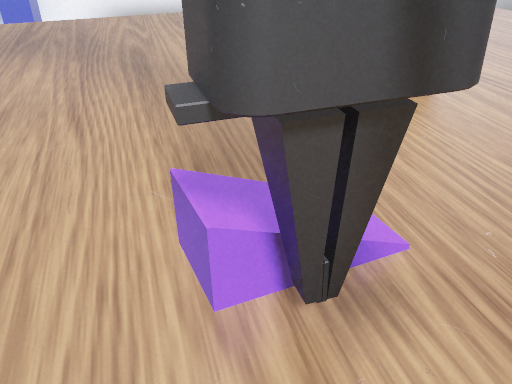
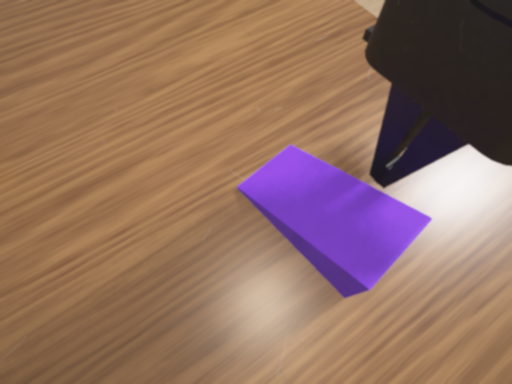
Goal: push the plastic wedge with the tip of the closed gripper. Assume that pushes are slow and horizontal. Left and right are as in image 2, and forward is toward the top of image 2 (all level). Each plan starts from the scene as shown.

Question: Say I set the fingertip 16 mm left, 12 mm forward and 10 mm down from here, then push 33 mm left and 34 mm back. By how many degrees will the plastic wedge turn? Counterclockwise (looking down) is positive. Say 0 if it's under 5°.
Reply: 24

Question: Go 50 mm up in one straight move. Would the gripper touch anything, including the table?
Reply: No.

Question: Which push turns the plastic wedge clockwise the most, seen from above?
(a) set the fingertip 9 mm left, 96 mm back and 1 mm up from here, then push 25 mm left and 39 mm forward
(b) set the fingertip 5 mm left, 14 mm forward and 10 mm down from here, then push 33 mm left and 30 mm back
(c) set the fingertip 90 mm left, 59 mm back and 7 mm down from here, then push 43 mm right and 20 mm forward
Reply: (a)
